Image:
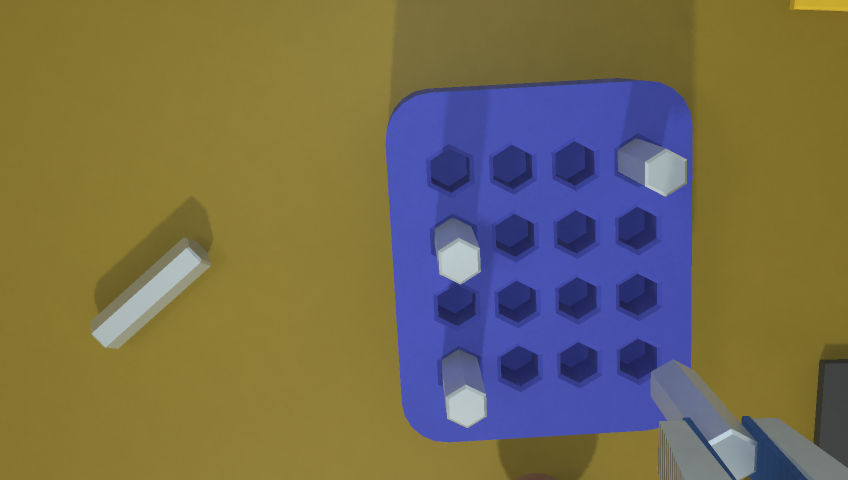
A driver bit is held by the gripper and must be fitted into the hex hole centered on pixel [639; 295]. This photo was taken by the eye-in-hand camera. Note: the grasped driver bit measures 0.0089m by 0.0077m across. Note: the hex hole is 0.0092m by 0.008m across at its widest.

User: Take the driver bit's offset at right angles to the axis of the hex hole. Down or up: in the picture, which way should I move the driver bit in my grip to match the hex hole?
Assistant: up
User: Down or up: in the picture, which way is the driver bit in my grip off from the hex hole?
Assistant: down
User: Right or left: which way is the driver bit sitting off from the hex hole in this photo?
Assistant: left
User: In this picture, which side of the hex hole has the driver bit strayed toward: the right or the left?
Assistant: It has strayed toward the left.
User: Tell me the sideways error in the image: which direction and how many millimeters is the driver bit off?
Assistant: Left, 2.1 mm
